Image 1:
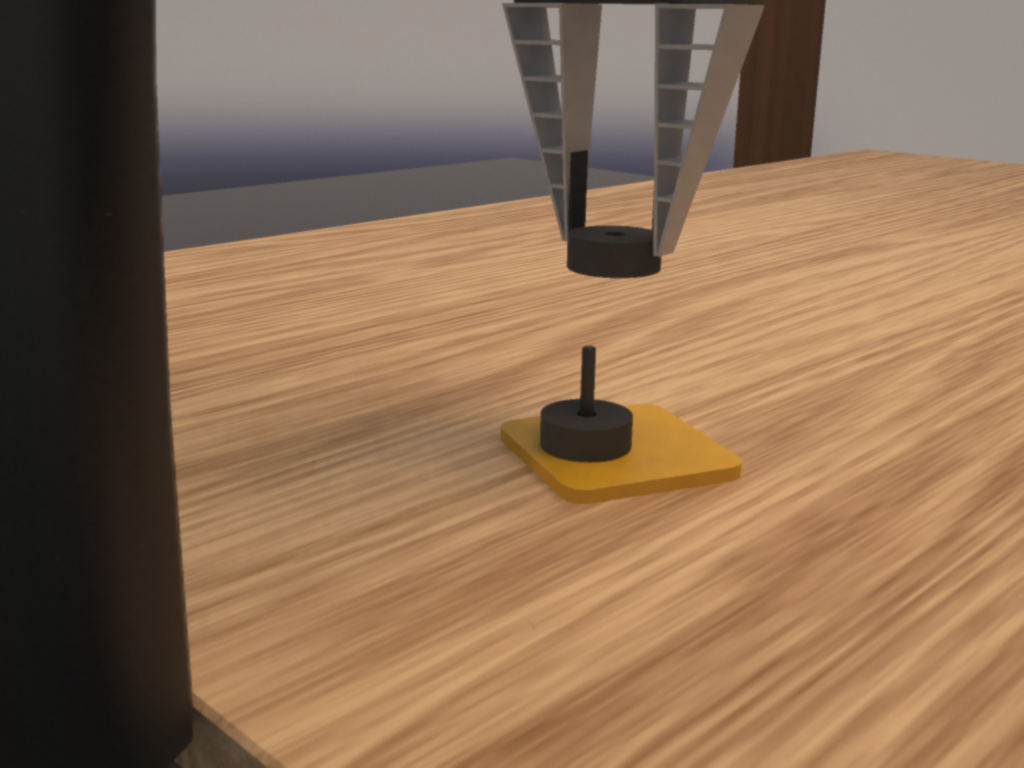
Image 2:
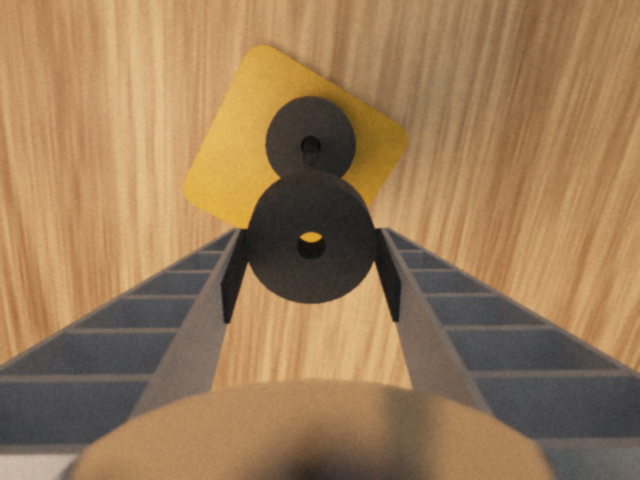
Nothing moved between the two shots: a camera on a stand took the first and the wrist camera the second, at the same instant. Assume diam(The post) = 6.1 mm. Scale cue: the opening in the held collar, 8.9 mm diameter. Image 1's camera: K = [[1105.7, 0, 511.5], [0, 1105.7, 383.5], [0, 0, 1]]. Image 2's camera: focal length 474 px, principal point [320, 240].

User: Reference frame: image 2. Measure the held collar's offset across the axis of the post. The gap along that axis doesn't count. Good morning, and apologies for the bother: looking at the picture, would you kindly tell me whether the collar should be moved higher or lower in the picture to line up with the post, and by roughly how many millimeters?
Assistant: Higher, by 16 mm
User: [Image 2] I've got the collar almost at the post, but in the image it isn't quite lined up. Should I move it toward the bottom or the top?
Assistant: top
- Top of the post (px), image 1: [589, 346]
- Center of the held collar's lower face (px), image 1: [613, 268]
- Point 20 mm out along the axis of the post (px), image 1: [590, 300]
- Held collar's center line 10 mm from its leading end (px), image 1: [614, 244]
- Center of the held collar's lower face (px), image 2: [311, 229]
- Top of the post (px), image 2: [310, 160]
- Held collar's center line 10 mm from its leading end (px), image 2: [311, 240]
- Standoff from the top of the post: 31 mm
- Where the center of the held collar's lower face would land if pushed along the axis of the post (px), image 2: [310, 201]
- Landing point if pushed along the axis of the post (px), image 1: [610, 338]
